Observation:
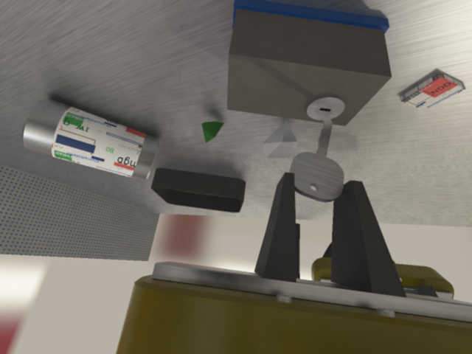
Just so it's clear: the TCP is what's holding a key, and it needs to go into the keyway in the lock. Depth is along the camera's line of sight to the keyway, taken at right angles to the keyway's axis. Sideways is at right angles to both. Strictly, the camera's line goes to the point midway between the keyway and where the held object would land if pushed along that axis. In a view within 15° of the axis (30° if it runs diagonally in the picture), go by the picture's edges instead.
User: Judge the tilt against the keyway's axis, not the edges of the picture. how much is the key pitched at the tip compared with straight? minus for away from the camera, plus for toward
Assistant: -19°

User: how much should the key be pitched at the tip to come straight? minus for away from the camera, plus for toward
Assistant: +19°

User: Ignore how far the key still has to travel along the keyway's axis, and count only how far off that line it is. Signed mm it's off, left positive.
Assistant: -1 mm

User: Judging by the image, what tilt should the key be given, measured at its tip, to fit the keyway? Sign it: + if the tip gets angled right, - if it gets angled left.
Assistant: -8°

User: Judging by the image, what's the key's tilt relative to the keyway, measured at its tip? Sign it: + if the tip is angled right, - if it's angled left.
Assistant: 8°
